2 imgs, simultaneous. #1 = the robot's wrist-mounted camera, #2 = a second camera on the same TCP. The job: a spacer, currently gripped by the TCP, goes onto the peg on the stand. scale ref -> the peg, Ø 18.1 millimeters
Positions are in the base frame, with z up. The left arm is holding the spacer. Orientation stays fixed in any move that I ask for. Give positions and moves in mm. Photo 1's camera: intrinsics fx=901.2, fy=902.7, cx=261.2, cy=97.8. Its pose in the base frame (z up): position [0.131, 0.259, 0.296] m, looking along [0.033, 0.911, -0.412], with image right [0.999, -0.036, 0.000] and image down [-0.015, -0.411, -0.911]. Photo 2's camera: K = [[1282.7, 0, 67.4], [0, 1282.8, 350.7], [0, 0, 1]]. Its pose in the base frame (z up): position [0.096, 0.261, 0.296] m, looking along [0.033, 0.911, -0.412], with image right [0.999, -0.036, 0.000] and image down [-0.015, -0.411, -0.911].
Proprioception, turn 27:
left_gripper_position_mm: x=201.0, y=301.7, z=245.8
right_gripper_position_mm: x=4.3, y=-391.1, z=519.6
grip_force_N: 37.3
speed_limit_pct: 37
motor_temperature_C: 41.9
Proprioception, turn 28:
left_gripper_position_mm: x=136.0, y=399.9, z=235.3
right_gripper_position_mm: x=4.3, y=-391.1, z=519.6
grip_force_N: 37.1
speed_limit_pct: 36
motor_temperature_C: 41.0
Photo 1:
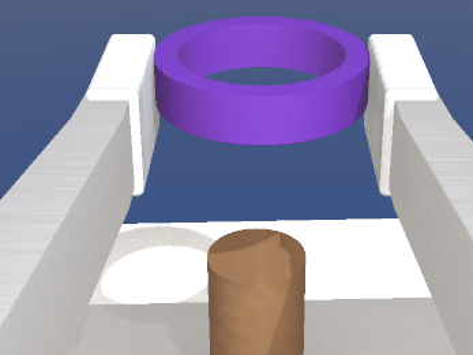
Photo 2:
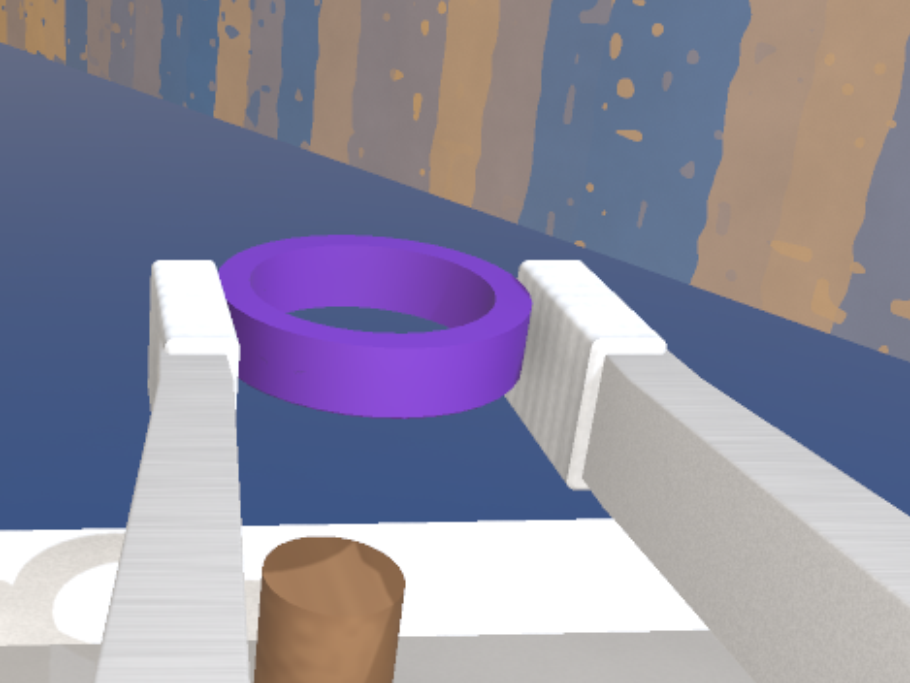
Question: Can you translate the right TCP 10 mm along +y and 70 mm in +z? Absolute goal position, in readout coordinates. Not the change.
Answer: x=4.3, y=-381.1, z=589.6

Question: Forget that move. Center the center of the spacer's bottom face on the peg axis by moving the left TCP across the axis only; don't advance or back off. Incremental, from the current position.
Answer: x=-0.9, y=0.1, z=0.0
